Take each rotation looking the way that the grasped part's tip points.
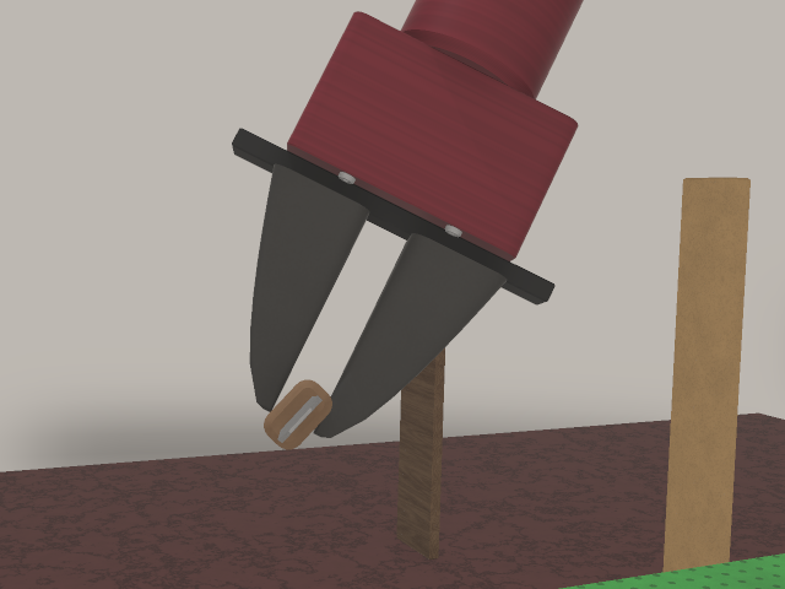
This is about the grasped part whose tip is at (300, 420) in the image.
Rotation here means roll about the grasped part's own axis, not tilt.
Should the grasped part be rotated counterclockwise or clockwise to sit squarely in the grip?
Clockwise
